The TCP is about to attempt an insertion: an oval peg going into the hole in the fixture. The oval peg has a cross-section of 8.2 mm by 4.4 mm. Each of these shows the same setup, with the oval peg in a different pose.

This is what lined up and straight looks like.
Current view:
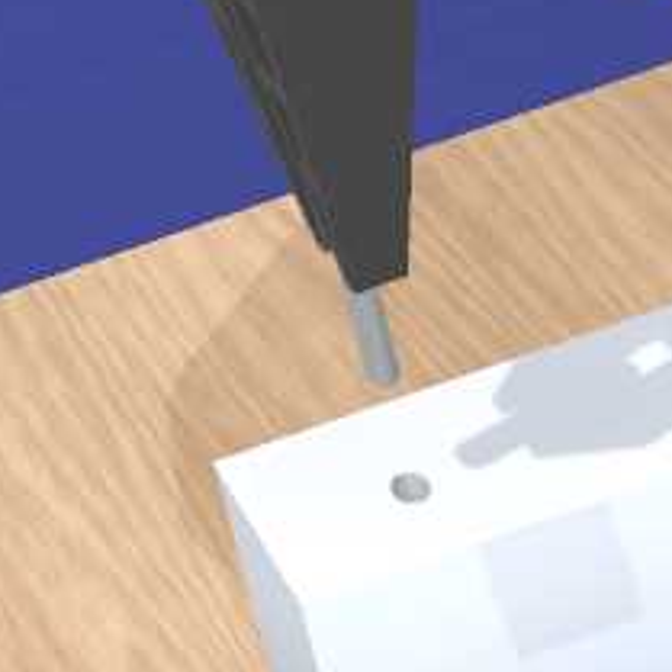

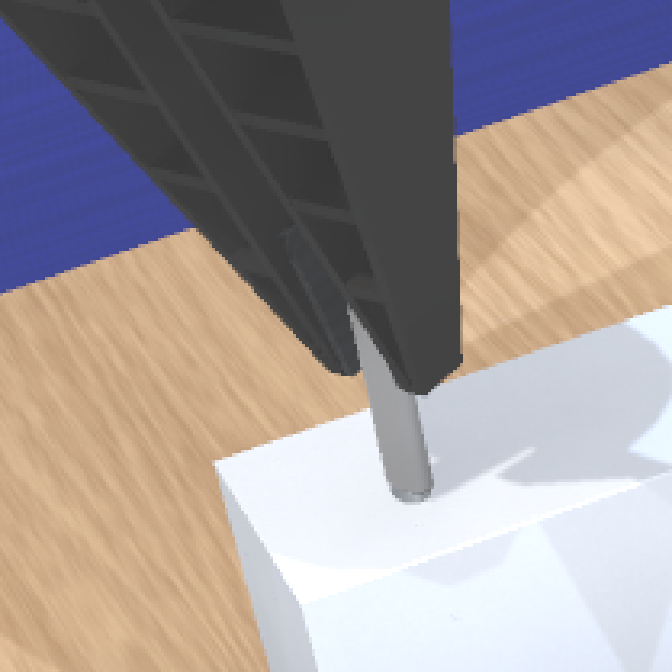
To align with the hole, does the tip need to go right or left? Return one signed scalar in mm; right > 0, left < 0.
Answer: -0.1
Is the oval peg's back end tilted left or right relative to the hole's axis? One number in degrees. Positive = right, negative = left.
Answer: 2
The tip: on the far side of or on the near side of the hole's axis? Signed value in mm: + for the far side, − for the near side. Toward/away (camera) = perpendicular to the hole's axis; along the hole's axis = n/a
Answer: -1.4
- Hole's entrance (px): (411, 488)
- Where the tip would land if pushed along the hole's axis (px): (412, 493)
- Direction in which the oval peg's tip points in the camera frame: [0.14, 0.88, 0.45]

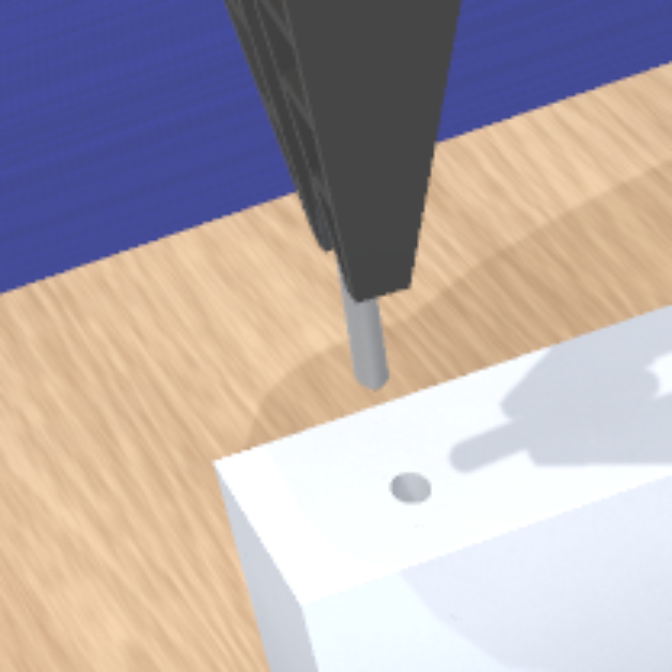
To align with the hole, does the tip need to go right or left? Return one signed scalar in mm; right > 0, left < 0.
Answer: 1.4
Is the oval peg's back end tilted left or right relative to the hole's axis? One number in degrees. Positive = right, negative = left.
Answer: 4
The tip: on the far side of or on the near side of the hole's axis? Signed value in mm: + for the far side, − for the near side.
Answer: -0.2
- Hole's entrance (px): (411, 488)
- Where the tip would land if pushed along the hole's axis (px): (400, 491)
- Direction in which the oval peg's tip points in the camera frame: [0.06, 0.84, 0.54]

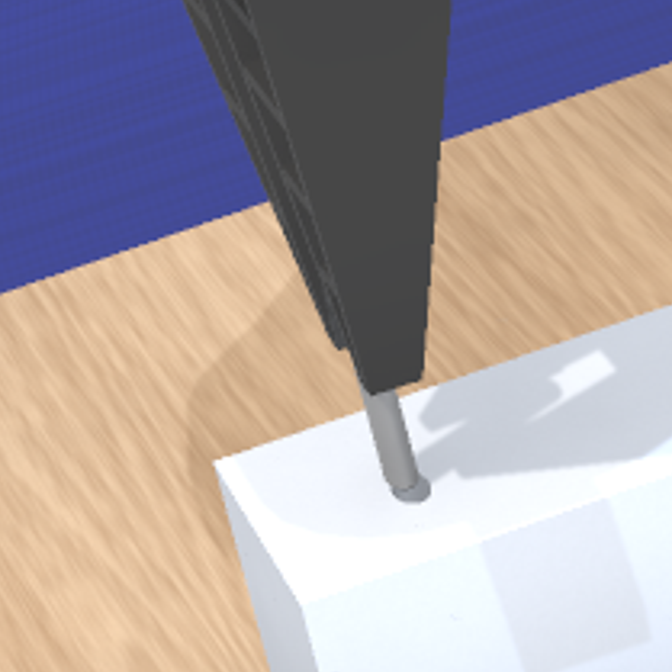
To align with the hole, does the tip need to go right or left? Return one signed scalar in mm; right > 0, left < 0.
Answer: 0.8
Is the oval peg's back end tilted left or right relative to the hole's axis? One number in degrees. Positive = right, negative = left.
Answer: -1
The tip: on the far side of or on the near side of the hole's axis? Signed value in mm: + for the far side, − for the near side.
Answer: 2.0
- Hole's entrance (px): (411, 488)
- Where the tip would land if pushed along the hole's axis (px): (403, 482)
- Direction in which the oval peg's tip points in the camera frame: [0.20, 0.90, 0.40]

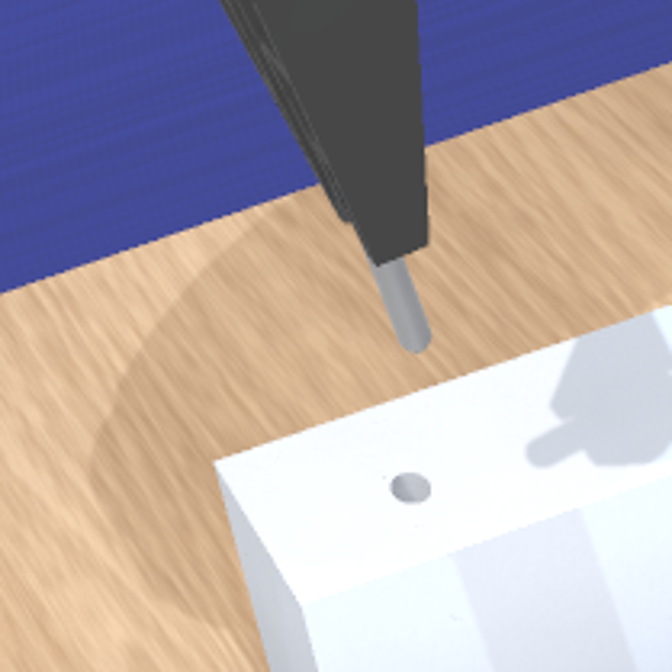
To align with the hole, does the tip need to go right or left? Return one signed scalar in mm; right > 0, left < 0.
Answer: -5.2
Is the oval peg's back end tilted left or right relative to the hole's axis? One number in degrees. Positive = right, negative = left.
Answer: -6
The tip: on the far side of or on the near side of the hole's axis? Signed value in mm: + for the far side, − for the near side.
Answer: -5.7
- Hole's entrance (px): (411, 488)
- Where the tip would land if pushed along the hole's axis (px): (455, 499)
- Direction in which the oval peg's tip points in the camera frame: [0.25, 0.81, 0.53]

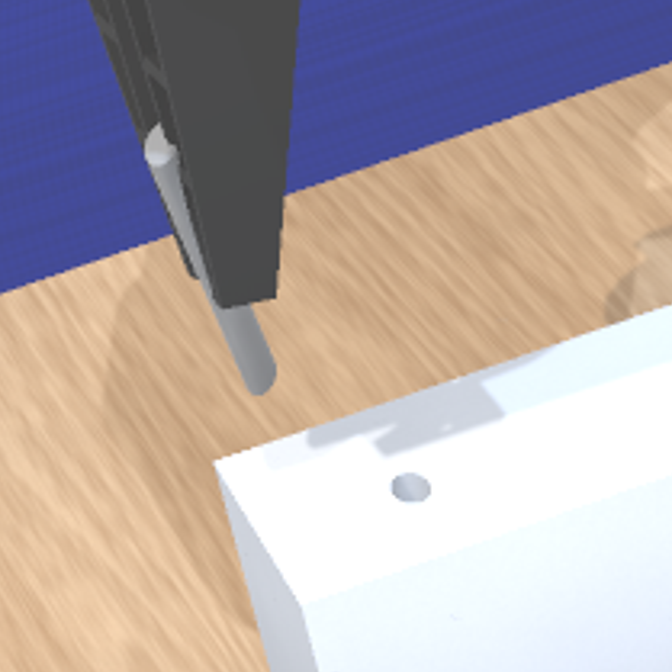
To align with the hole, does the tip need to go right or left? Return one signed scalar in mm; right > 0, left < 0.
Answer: 15.3
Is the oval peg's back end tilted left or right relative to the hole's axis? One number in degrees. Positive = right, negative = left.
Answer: -6
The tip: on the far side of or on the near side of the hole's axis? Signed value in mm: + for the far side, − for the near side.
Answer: 17.9
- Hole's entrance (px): (411, 488)
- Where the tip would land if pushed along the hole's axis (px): (282, 453)
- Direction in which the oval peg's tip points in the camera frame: [0.21, 0.72, 0.67]

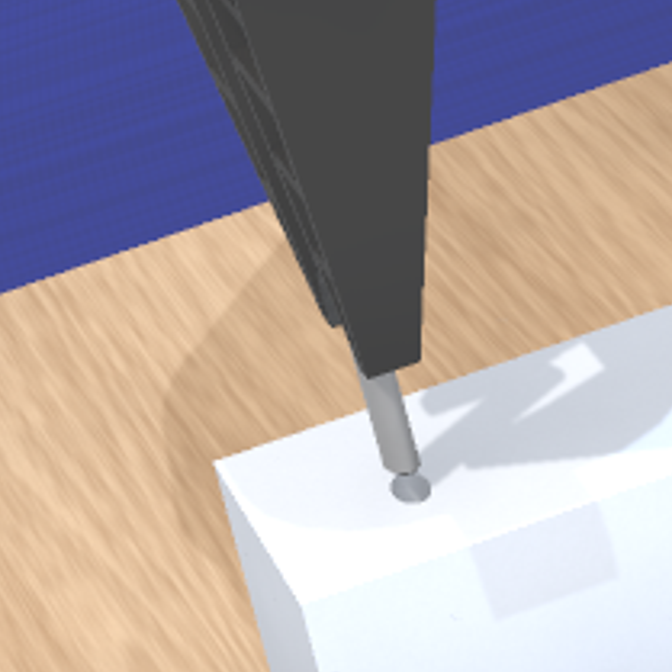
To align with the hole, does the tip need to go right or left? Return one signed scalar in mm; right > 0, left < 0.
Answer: 0.4
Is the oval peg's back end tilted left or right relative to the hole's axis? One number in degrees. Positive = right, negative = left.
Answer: -2
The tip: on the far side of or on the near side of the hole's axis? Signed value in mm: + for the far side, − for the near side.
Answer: 1.6
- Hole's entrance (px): (411, 488)
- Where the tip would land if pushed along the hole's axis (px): (406, 483)
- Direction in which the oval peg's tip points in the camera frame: [0.22, 0.93, 0.30]

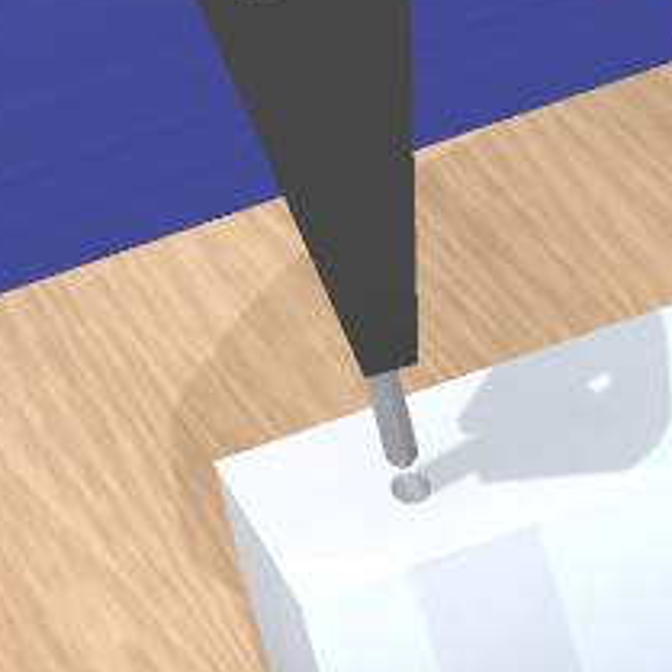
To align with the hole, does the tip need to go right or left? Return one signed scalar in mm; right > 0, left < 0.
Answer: 0.1
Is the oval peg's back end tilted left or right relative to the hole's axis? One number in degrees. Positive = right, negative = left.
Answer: 0
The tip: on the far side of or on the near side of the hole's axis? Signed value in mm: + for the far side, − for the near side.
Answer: 0.0
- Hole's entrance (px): (411, 488)
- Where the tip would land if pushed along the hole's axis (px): (410, 488)
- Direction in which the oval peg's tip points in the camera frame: [0.16, 0.87, 0.47]
